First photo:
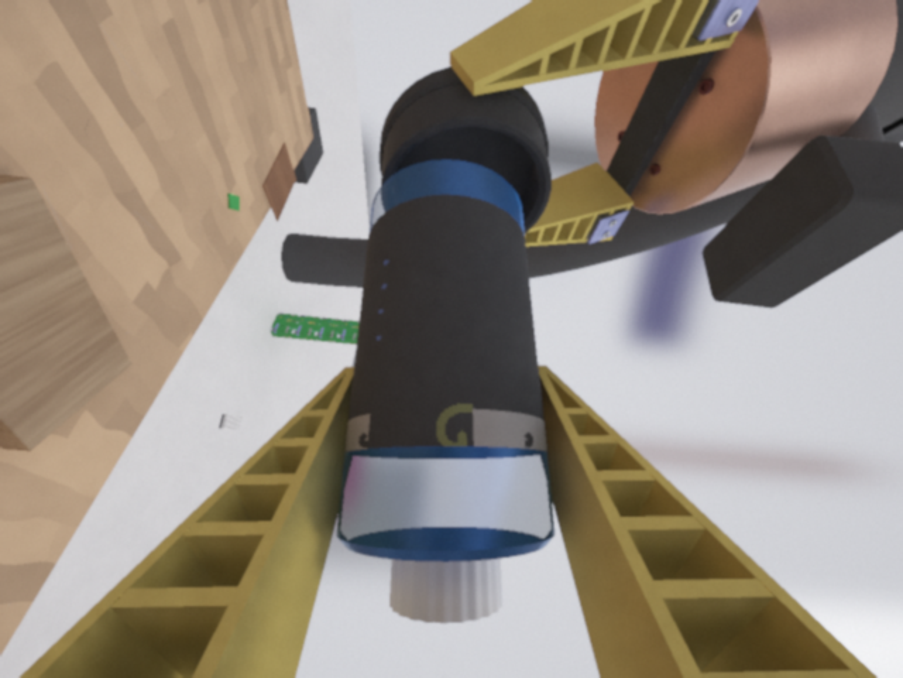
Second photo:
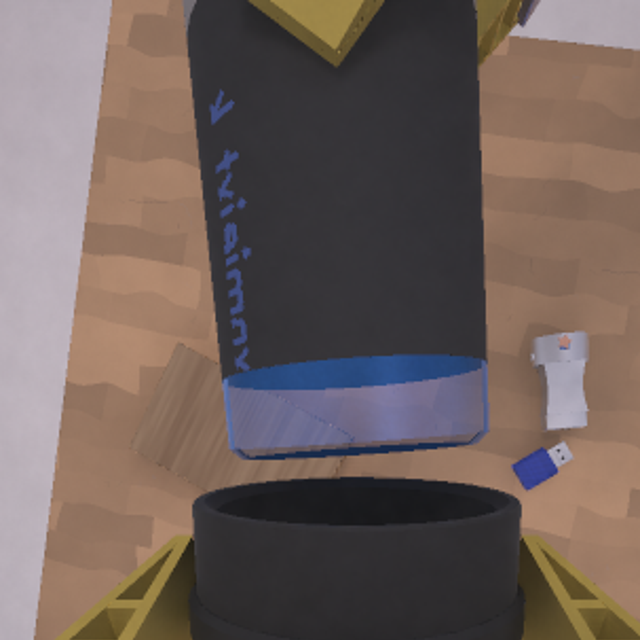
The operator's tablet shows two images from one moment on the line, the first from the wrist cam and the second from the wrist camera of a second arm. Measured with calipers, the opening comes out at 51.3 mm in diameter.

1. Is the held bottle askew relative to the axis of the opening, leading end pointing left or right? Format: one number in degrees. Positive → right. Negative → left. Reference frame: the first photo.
2
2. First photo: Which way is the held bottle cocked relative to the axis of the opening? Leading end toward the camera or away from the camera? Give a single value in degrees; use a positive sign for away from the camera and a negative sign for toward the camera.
-4
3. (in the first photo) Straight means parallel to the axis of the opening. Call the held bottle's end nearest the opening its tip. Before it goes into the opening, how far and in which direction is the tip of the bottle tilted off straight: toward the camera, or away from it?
4° toward the camera
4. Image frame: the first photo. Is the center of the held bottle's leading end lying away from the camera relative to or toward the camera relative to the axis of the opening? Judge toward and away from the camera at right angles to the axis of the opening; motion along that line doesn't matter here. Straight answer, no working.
Toward
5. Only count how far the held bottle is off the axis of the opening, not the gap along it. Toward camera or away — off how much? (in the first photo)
1.0 mm toward the camera.
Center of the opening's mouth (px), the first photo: (465, 202)
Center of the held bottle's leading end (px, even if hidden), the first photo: (446, 218)
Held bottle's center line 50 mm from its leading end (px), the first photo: (446, 358)
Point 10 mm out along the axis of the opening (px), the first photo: (467, 224)
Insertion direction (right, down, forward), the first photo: [-0.03, -0.90, 0.44]
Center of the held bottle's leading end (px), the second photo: (359, 450)
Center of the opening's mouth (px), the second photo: (356, 494)
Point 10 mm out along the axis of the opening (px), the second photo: (356, 441)
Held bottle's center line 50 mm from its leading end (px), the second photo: (341, 177)
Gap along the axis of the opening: 7.9 mm
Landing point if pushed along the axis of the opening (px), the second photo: (359, 489)
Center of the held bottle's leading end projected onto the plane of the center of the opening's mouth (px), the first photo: (446, 201)
